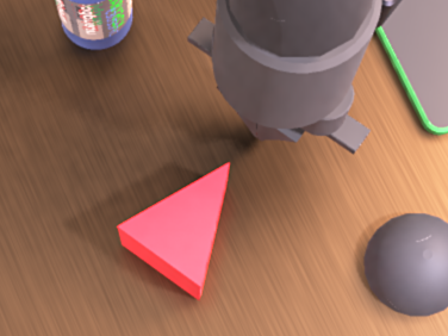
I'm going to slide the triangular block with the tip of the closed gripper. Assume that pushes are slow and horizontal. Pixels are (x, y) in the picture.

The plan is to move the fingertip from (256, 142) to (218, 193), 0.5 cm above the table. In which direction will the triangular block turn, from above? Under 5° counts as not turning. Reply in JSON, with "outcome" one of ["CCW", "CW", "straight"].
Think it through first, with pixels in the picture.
In the picture, it goes mostly down.
The center of mass is at (182, 234). Projected to the push's height, it's at (182, 241).
The push's line passes through the center of mass.
Pushing down, through the center of mass, slides it with almost no turn.
Answer: {"outcome": "straight"}
